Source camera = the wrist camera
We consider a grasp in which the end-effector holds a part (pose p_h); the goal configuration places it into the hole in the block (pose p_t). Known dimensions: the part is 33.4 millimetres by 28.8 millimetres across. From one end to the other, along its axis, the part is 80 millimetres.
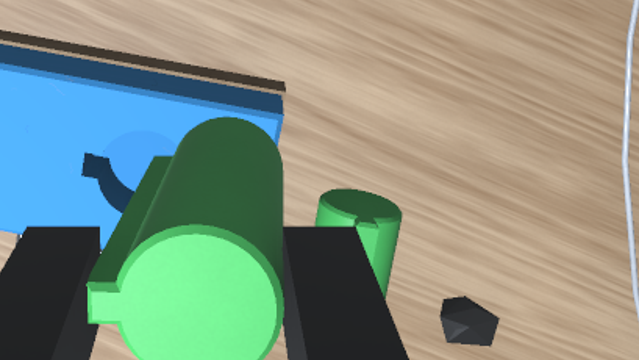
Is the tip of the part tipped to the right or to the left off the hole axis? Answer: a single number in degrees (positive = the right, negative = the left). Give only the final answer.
2
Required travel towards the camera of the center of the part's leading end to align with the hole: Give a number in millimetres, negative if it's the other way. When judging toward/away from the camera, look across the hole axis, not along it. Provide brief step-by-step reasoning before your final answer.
Tip at [227, 169], hole at [143, 175]
Gap along the axis ≈ 39.8 mm
Pushed straight in, it lands at [232, 127]
Its miss has a component of 69.6 px nearer to the camera
Scale that way ≈ 3.1 px/mm
Offset = 69.6 / 3.1 = 22.5 mm
So: -22.5
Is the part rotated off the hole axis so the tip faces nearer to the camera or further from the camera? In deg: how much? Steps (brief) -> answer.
Tip at [227, 169]
50 mm back along its center line: [212, 241]
If it were straight, that would be at [218, 250]
The difference has a component of 6.4 px nearer to the camera
At about 4.63 px/mm, that's 6.4 / 4.63 = 1.4 mm
Its back end leans asin(1.4 / 50) = 2° that way, so its tip points further from the camera
So: 2° further
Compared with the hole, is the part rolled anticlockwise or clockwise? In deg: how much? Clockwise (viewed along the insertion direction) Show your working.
Across its tip, its midline runs from [168, 168] to [287, 171]
Matched to the hole, that would run from [169, 158] to [286, 181]
So it's rolled about 10° anticlockwise
So: 10° anticlockwise
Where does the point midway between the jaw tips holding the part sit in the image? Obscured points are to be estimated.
[191, 266]
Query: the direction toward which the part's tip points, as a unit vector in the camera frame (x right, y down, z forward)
[0.07, -0.18, 0.98]
